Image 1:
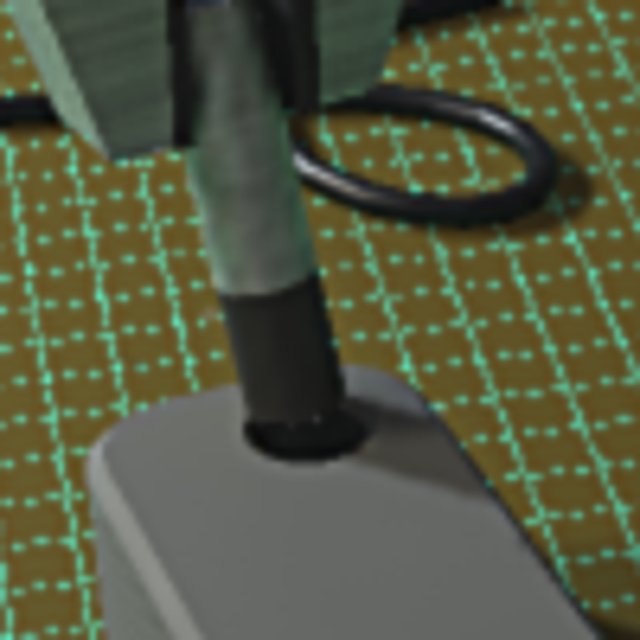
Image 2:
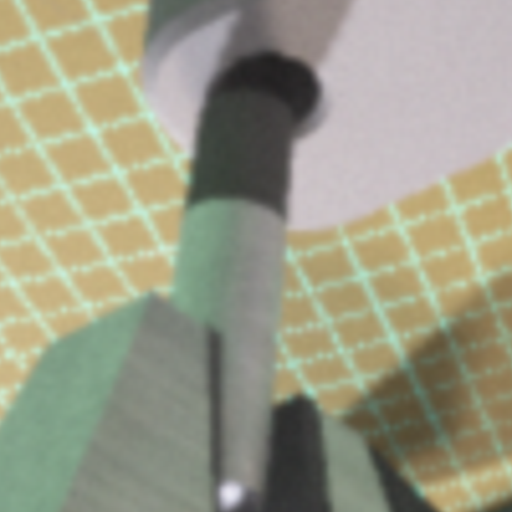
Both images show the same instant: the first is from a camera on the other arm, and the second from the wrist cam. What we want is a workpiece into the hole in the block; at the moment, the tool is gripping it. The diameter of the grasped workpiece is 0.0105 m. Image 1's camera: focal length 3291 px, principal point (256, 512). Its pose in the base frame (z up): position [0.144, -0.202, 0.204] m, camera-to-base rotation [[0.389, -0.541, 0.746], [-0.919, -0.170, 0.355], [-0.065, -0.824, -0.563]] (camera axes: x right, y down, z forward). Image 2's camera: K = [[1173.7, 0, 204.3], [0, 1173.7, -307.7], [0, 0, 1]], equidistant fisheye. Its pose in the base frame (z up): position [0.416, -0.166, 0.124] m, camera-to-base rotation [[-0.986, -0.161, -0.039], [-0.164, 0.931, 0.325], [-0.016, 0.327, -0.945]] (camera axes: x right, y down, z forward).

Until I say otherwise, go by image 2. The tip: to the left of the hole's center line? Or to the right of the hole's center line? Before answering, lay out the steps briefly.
Tip at (246, 119), hole at (269, 99)
Gap along the axis ≈ 1.1 mm
Pushed straight in, it lands at (246, 112)
Its miss has a component of 23.4 px to the left
Scale that way ≈ 9.37 px/mm
Offset = 23.4 / 9.37 = 2.5 mm
=> Left

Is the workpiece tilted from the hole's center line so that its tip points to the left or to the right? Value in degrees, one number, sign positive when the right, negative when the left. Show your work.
Tip at (246, 119)
20 mm back along its center line: (228, 275)
If it were straight, that would be at (249, 252)
The difference has a component of 21.9 px to the left
At about 10.67 px/mm, that's 21.9 / 10.67 = 2.1 mm
Its back end leans asin(2.1 / 20) = 6° that way, so its tip points to the right
=> 6

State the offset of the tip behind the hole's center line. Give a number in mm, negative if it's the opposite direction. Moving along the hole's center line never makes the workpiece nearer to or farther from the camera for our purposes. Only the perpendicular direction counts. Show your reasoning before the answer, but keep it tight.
Image 2: tip at (246, 119), hole at (269, 99)
Image 1: tip at (297, 403), hole at (310, 426)
Let g be the gap along the axis, d the offset away from image 2's camera, and s the offset to the right in image 2
s ≈ -2.5 mm
In image 2 it looks 2.0 mm out along the axis: 0.63 g + 0.78 d + 0.01 s = 2.0
In image 1 it looks -1.2 mm across the axis (right is positive): -0.98 d - 0.21 s = -1.2
Solving: g = 1.0 mm, d = 1.8 mm
=> 1.8

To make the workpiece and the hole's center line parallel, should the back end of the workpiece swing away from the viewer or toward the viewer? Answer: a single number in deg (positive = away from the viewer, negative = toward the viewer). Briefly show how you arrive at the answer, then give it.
Tip at (246, 119)
20 mm back along its center line: (228, 275)
If it were straight, that would be at (249, 252)
The difference has a component of 24.6 px away from the viewer
At about 7.0 px/mm, that's 24.6 / 7.0 = 3.5 mm
Its back end leans asin(3.5 / 20) = 10° that way, so its tip points toward the viewer
=> -10
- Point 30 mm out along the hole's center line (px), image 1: (292, 162)
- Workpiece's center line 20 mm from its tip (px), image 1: (254, 222)
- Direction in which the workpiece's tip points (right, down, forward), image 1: [0.22, 0.87, 0.44]
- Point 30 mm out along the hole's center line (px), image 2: (278, 310)
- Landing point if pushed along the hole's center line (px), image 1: (297, 412)

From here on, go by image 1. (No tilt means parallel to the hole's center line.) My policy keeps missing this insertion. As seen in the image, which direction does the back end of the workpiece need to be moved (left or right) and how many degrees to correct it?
Right, 9 degrees
